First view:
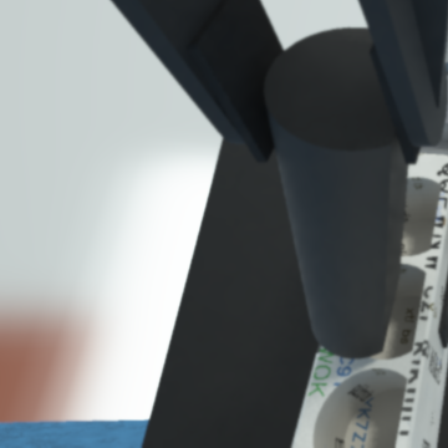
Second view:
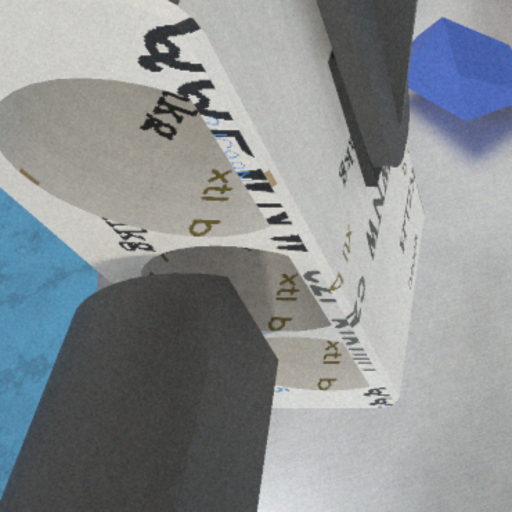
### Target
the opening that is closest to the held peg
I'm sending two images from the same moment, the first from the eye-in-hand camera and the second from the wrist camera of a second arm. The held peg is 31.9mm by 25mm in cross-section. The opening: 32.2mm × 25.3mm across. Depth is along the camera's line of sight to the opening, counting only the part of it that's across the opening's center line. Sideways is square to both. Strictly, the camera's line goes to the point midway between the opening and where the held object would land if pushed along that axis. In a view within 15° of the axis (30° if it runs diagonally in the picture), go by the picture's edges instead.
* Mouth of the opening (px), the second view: (253, 293)

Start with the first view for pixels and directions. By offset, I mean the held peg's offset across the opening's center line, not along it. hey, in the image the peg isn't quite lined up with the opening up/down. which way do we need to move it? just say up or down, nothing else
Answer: up

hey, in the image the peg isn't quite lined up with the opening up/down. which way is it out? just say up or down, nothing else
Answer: down

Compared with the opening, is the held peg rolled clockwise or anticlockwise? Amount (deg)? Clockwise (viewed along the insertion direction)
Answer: 0 deg

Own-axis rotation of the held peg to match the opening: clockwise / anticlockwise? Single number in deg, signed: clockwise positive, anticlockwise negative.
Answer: 0
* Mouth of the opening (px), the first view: (392, 309)

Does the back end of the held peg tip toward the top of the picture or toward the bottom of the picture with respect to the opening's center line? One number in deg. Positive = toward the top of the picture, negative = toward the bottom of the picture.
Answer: 7

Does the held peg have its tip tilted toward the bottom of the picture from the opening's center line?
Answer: Yes
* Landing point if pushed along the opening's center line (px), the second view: (205, 298)
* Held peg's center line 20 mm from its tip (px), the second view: (160, 469)

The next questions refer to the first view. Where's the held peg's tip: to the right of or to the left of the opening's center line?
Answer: Left
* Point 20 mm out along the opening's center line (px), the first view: (382, 292)
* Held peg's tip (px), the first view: (363, 309)
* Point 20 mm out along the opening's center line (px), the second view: (212, 430)
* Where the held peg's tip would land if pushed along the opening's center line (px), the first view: (366, 313)
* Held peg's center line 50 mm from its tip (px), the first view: (361, 239)
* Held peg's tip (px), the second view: (194, 330)
